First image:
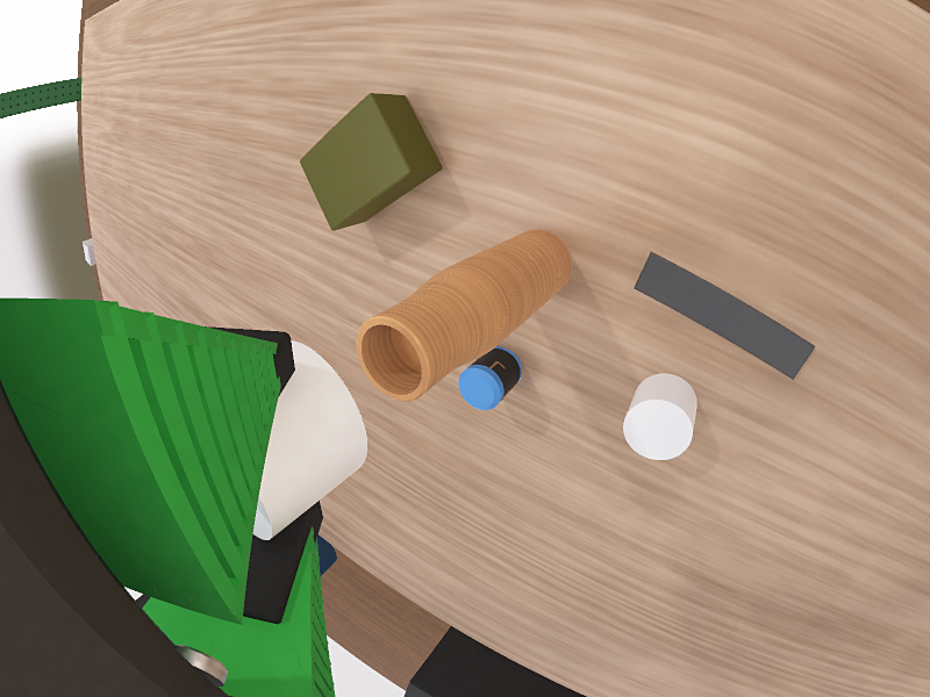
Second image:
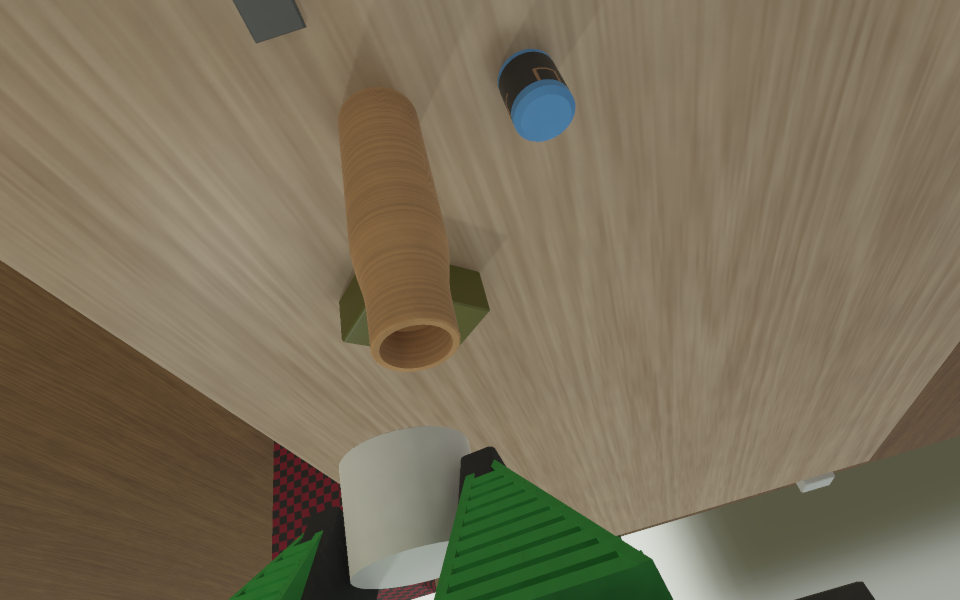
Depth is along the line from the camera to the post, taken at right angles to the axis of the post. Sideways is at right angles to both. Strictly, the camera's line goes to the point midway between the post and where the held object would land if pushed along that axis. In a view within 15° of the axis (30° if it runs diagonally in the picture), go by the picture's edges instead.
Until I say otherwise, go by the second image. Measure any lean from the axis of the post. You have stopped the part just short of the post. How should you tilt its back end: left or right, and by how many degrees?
Left, 2°
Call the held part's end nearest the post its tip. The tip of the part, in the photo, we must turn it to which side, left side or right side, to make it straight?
right
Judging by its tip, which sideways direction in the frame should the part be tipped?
Right
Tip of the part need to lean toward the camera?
No
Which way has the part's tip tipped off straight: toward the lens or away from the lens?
Toward the lens, by 2°.
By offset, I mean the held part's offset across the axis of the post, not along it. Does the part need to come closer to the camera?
No.
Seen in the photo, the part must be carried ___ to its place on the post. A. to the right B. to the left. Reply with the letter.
A
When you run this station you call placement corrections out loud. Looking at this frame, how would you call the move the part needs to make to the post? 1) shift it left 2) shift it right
2
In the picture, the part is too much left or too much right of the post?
Too much left
